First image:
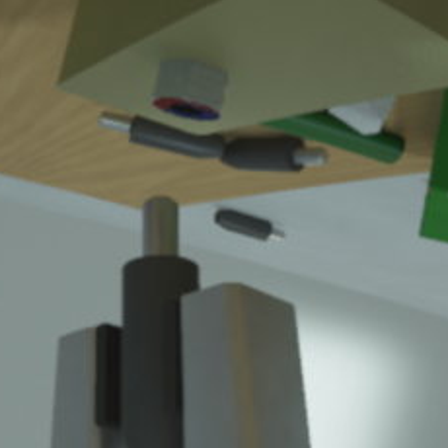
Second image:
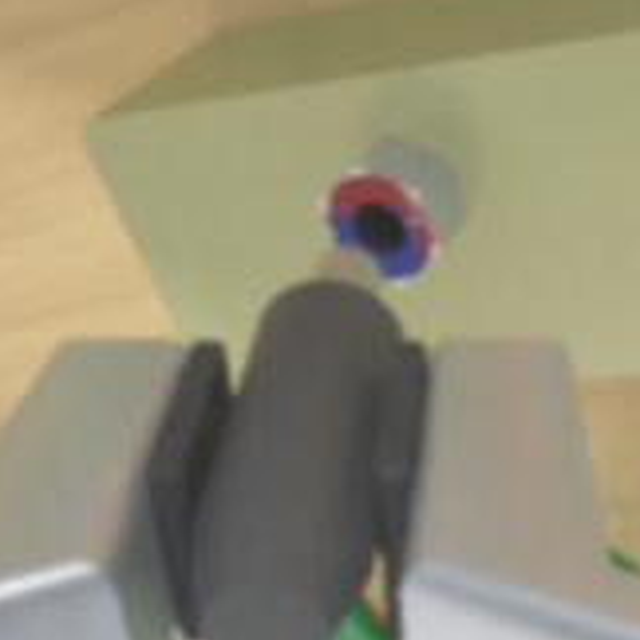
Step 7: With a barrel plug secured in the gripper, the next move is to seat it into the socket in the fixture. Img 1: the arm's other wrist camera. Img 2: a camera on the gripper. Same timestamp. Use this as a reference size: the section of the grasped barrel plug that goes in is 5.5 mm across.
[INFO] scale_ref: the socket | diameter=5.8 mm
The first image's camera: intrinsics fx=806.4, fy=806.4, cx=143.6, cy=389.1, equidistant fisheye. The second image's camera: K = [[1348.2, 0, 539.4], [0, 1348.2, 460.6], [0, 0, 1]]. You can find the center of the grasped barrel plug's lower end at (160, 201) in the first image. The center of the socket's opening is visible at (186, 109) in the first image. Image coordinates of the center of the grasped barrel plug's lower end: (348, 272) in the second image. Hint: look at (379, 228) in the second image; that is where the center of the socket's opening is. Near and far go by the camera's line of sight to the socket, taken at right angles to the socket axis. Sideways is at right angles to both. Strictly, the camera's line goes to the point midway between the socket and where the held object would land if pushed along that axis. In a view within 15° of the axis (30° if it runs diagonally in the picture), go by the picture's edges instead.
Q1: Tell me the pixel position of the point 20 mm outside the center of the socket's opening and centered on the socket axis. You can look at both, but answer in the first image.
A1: (159, 226)

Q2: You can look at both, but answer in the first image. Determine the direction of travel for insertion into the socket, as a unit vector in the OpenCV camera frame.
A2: [0.22, -0.97, -0.08]

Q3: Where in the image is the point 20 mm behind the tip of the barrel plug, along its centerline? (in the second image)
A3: (315, 415)

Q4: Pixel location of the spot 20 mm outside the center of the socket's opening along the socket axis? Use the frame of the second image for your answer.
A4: (272, 343)

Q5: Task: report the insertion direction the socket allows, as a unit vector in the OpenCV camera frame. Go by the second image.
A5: [0.37, -0.60, 0.71]

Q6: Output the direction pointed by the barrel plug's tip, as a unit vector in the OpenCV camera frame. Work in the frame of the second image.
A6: [0.00, -0.60, 0.80]

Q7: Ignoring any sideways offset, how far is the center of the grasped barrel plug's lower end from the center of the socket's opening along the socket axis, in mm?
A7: 17 mm

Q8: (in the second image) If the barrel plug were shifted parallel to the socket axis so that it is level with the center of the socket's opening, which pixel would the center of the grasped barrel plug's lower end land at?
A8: (438, 174)

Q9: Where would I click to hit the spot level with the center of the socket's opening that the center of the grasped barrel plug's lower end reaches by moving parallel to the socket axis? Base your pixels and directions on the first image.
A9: (184, 92)

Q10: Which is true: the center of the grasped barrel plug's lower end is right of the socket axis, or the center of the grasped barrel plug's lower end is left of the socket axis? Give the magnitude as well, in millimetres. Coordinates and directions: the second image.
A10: 1 mm right

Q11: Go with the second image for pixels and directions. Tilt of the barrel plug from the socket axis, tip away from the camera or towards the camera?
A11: away

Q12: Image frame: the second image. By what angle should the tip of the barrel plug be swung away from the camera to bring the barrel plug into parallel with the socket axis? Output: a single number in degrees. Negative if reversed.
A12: -17

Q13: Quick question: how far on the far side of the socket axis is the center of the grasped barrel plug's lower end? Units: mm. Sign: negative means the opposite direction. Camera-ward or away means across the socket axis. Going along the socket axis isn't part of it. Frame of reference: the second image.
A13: -10

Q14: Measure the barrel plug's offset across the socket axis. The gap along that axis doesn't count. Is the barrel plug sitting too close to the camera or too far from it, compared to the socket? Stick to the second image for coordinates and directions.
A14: Too close
